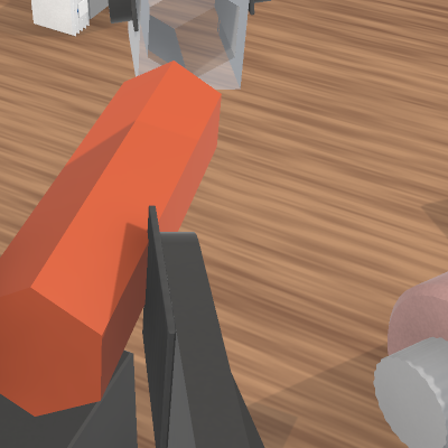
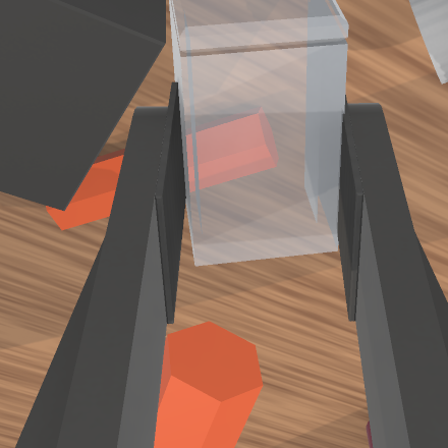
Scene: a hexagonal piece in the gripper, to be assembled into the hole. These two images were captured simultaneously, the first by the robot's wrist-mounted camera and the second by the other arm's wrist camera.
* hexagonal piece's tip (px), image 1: (170, 114)
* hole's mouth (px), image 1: (192, 32)
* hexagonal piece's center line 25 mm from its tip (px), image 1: (129, 186)
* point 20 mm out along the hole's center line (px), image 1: (205, 71)
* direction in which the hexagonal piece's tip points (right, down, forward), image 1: [0.31, -0.55, 0.77]
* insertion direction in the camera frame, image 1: [0.00, -0.56, 0.83]
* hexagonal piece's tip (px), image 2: (214, 359)
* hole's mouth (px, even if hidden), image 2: (255, 210)
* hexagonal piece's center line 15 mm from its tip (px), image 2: (191, 417)
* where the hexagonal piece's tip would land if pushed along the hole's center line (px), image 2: (206, 205)
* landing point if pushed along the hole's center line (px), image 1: (155, 45)

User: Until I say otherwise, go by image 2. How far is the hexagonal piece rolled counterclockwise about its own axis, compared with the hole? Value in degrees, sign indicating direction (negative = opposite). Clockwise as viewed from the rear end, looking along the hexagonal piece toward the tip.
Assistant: 0.0

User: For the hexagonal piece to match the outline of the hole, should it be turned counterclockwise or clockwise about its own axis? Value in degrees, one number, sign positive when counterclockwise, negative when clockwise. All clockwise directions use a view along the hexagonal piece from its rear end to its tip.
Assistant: 0.0

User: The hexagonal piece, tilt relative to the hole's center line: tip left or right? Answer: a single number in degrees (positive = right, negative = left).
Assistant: 18.6

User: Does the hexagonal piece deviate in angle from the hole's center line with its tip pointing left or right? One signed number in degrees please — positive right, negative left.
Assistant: 18.6

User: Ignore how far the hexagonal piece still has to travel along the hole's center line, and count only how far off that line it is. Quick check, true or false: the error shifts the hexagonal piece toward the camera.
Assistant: False

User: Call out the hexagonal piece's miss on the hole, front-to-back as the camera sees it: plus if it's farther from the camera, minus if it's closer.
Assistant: +1.8 mm

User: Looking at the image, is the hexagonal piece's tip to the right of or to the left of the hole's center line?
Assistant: left

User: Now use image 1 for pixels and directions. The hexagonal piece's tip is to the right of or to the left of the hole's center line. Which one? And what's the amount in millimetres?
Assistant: left, 7.4 mm

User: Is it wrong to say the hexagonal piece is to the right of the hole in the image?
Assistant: Yes
